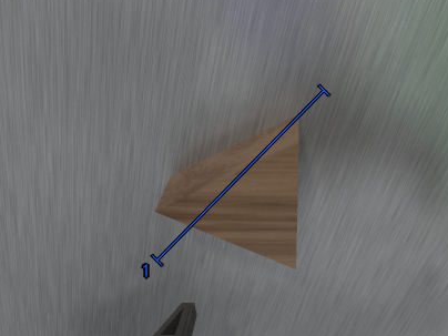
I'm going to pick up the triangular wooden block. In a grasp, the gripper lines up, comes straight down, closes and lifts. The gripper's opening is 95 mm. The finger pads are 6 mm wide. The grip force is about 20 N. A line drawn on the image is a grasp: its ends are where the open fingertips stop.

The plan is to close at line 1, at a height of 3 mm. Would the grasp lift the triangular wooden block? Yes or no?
Yes
